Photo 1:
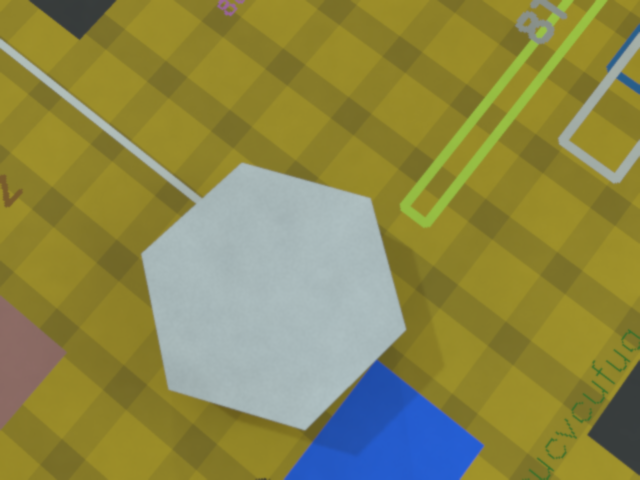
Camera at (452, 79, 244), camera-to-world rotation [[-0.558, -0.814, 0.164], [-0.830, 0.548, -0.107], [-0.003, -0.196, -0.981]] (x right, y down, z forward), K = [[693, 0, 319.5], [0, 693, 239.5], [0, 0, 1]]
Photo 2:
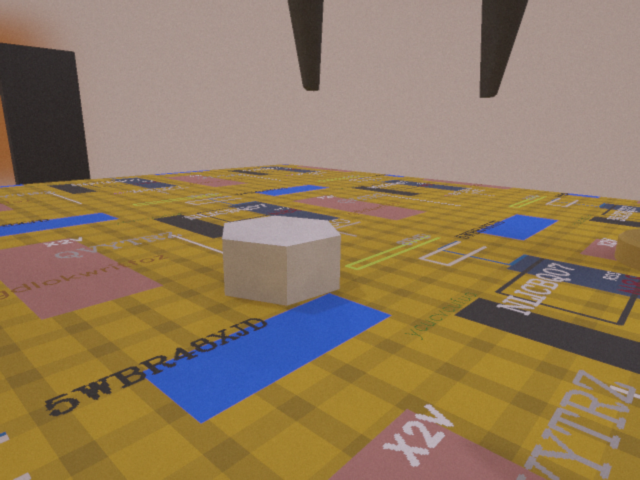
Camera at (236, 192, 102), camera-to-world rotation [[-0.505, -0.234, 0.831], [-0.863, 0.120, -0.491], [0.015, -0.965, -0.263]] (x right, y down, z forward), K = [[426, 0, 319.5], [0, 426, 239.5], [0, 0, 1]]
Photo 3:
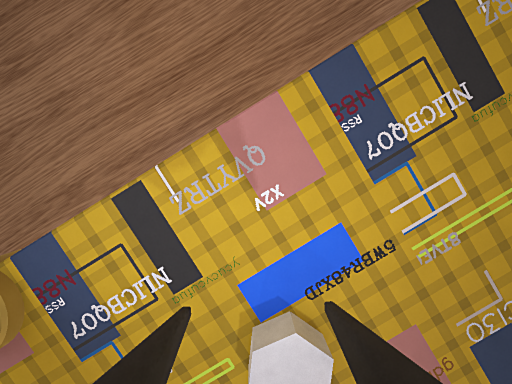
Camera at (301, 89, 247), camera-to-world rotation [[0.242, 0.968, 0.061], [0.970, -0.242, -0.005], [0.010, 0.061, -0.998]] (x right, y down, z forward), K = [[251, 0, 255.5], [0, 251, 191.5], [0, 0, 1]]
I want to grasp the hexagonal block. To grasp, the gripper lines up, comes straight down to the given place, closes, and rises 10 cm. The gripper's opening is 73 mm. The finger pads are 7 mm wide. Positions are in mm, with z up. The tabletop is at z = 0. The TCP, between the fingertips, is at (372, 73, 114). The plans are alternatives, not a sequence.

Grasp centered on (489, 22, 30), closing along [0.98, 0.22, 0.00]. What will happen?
The fingers miss it, and close on air.

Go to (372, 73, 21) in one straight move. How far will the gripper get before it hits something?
All the way

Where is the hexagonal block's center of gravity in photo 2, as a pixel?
(280, 255)

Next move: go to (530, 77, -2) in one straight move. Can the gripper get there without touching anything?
No

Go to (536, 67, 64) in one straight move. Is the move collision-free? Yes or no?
Yes

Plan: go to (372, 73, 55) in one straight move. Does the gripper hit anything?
No
